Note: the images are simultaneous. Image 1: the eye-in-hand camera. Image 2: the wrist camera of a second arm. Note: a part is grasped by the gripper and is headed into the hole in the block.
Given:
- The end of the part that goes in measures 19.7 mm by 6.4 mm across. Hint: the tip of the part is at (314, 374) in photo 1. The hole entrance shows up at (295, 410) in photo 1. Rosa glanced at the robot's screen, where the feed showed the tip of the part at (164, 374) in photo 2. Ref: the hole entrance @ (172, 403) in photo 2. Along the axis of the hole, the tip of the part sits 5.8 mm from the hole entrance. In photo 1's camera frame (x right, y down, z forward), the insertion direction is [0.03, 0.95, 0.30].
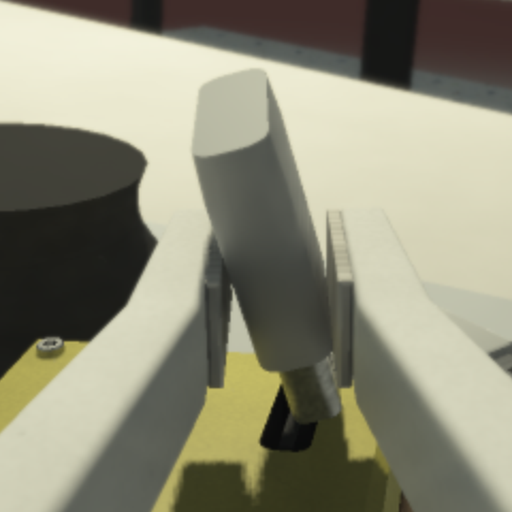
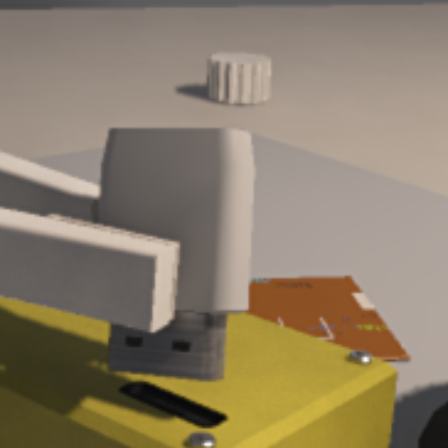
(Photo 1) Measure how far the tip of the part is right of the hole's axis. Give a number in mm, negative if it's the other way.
2.6
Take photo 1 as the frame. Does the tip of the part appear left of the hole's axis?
No
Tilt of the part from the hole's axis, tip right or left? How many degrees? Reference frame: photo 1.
Right, 13°
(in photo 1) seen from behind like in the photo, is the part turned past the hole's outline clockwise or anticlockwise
anticlockwise
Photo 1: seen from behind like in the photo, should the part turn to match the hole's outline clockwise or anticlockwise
clockwise
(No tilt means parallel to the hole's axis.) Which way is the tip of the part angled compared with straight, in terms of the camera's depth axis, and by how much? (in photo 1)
Away from the camera, 10°
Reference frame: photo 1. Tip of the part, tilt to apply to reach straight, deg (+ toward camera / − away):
10°
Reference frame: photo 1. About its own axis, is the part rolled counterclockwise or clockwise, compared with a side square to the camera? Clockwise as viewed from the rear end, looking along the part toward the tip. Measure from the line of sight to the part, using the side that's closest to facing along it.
Clockwise
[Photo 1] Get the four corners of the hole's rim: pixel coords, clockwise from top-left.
(284, 374), (330, 377), (309, 453), (255, 448)
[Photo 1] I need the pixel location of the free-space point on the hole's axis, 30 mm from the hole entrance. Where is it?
(290, 202)
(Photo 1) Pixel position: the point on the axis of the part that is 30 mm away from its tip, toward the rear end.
(253, 181)
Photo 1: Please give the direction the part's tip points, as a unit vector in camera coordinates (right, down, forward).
[0.27, 0.86, 0.43]
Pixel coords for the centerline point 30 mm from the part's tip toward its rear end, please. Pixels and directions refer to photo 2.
(175, 190)
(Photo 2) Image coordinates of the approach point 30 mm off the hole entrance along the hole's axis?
(188, 228)
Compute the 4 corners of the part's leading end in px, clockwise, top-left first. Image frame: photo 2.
(102, 370), (122, 367), (228, 378), (210, 382)
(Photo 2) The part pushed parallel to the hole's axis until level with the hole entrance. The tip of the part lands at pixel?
(161, 408)
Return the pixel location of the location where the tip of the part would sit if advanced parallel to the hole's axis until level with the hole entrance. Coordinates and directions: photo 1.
(314, 412)
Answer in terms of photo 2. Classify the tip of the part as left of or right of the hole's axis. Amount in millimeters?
Left, 1.6 mm
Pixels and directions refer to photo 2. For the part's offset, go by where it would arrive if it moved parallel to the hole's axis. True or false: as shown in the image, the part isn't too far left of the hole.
False
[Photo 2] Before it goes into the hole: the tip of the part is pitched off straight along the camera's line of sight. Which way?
Toward the lens
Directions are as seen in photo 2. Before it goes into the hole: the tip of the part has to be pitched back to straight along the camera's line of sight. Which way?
Away from the lens
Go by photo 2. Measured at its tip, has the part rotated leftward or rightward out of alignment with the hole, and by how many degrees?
Rightward, 2°
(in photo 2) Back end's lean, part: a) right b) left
b
